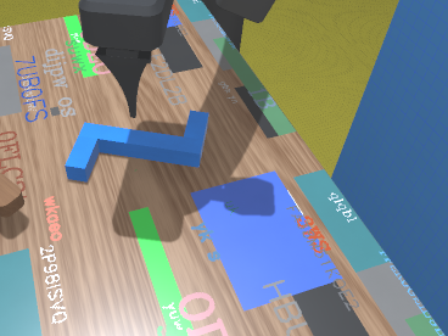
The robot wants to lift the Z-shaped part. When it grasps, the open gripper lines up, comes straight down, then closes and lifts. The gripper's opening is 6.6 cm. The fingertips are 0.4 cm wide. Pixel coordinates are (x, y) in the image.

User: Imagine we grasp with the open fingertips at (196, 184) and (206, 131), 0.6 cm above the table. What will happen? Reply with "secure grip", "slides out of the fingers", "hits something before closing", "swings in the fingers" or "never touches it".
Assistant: hits something before closing
